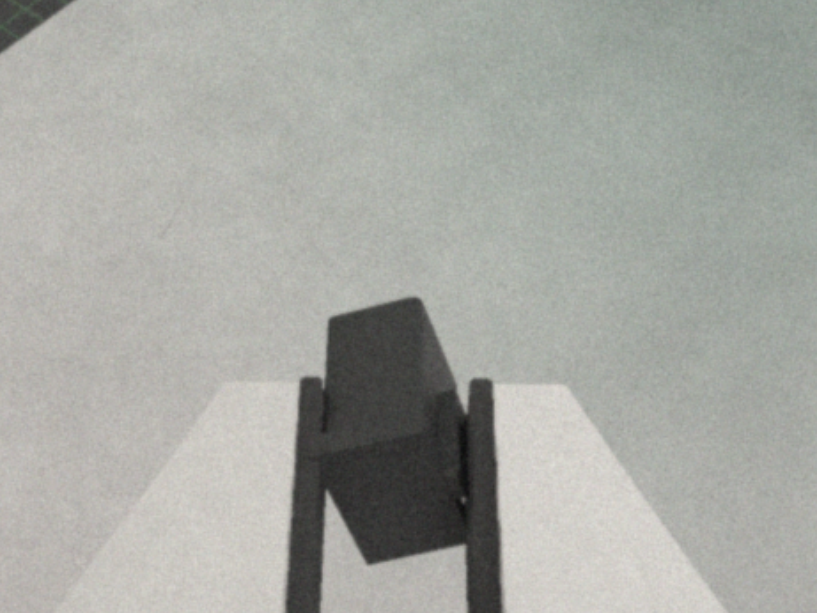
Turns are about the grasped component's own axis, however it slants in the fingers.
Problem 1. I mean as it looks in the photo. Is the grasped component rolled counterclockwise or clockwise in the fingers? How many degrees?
Counterclockwise, 18°

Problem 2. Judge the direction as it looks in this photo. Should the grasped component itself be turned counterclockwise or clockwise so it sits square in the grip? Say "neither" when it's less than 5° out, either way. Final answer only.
Clockwise

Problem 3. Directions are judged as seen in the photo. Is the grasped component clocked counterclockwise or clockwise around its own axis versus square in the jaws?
Counterclockwise

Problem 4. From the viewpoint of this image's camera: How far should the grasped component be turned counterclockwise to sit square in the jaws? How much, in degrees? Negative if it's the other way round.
-18
